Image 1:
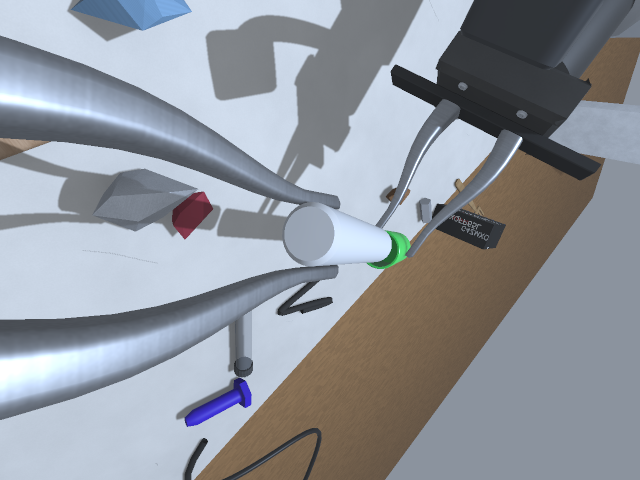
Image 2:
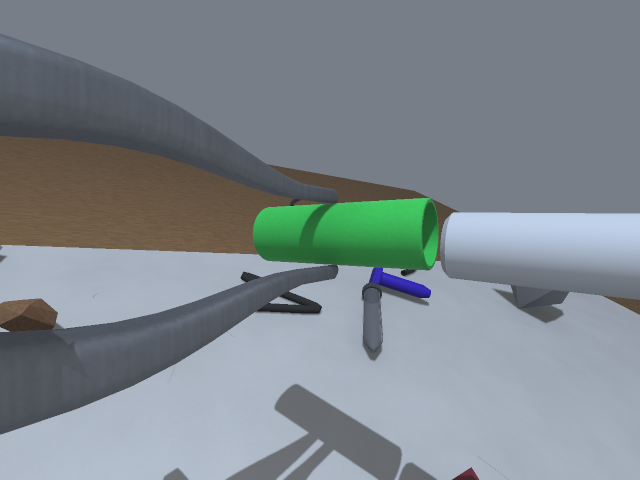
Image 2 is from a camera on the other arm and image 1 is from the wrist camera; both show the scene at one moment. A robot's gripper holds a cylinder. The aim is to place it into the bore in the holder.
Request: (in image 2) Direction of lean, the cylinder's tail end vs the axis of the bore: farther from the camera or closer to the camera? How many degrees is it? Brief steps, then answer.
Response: Tip at (447, 244)
30 mm back along its center line: (586, 253)
If it were straight, that would be at (585, 247)
The difference has a component of 0.6 px closer to the camera
At about 0.71 px/mm, that's 0.6 / 0.71 = 0.8 mm
Its tail end leans asin(0.8 / 30) = 2° that way, so its tip points farther from the camera
Answer: 2 deg closer
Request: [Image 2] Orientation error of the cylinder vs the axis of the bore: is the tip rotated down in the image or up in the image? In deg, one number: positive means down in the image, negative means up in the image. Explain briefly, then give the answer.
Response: Tip at (447, 244)
30 mm back along its center line: (586, 253)
If it were straight, that would be at (585, 247)
The difference has a component of 6.0 px down in the image
At about 4.39 px/mm, that's 6.0 / 4.39 = 1.4 mm
Its tail end leans asin(1.4 / 30) = 3° that way, so its tip points up in the image
Answer: -3
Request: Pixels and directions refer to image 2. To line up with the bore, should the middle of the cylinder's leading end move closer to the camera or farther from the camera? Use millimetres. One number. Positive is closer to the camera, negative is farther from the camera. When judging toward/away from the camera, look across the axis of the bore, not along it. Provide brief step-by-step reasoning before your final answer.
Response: Tip at (447, 244), bore at (430, 234)
Gap along the axis ≈ 4.6 mm
Pushed straight in, it lands at (429, 244)
Its miss has a component of 0.8 px closer to the camera
Scale that way ≈ 0.85 px/mm
Offset = 0.8 / 0.85 = 0.9 mm
Answer: -0.9
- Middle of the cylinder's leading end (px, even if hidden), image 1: (374, 244)
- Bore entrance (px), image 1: (379, 249)
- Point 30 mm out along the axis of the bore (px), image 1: (367, 251)
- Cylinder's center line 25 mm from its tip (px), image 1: (362, 242)
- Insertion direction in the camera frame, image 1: [0.36, 0.02, 0.93]
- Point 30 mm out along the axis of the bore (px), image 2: (560, 234)
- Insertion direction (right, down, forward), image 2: [-0.84, 0.00, 0.54]
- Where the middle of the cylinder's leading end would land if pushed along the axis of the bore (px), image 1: (376, 244)
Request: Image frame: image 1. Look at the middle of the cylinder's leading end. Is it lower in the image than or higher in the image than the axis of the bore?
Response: Higher
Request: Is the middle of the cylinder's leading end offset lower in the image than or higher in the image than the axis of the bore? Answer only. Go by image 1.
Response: Higher
